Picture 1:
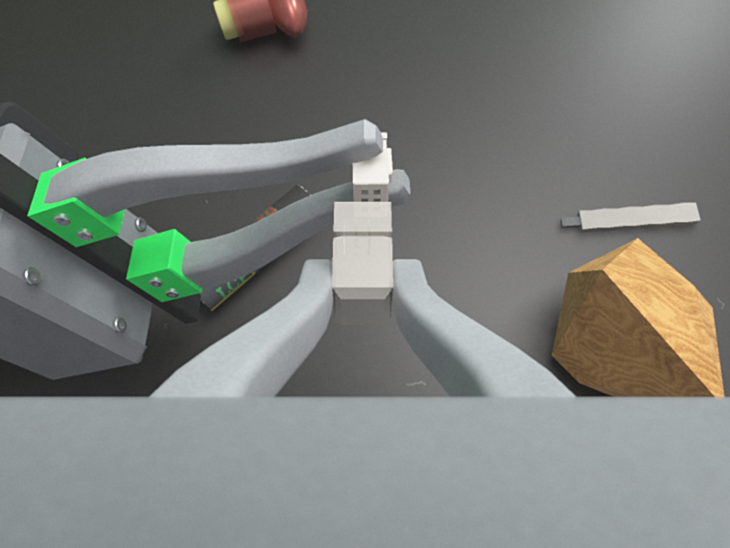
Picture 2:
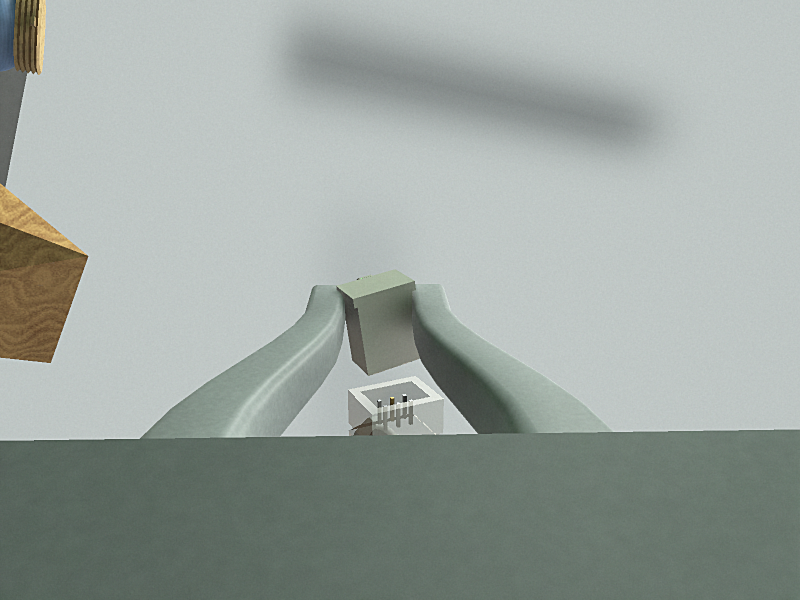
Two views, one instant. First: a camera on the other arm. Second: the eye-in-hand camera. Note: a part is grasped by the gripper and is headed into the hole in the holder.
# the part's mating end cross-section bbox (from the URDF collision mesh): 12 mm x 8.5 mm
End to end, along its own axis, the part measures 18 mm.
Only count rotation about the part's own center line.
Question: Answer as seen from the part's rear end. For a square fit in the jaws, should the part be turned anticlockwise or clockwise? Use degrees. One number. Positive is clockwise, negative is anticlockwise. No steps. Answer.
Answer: 24
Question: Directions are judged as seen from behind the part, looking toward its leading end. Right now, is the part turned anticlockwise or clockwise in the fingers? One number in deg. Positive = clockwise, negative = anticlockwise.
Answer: -24
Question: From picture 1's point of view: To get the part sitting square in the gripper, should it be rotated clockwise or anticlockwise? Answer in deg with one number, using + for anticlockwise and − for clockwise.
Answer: 24
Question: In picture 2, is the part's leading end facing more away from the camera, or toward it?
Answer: Away
